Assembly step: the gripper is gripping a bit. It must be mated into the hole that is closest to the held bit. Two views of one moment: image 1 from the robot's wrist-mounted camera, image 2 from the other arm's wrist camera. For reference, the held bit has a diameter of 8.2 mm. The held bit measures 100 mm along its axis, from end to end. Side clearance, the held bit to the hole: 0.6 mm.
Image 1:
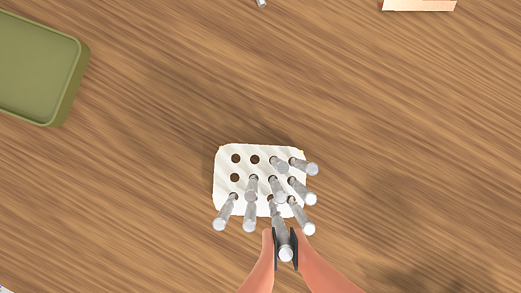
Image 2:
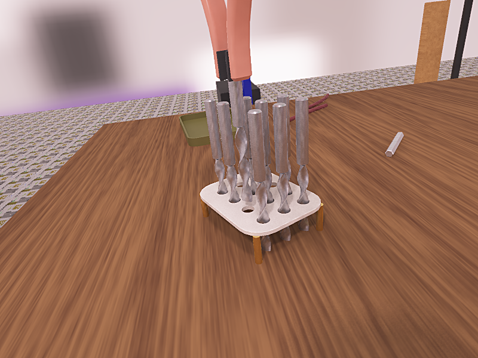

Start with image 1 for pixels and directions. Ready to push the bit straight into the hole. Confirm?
Yes. It's lined up and straight, so guide it straight in.
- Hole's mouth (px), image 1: x=271, y=199
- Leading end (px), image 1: x=272, y=200
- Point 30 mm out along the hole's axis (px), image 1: x=274, y=207
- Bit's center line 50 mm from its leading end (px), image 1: x=276, y=218
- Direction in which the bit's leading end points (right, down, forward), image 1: [-0.01, 0.01, 1.00]
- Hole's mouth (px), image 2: x=248, y=209
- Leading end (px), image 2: x=247, y=200
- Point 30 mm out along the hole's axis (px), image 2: x=244, y=171
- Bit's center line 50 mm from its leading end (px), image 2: x=240, y=133
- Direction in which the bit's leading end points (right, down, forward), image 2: [0.10, 0.90, 0.43]
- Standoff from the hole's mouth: 7.4 mm
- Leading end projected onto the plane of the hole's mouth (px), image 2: x=248, y=209
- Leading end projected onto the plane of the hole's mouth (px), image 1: x=271, y=199
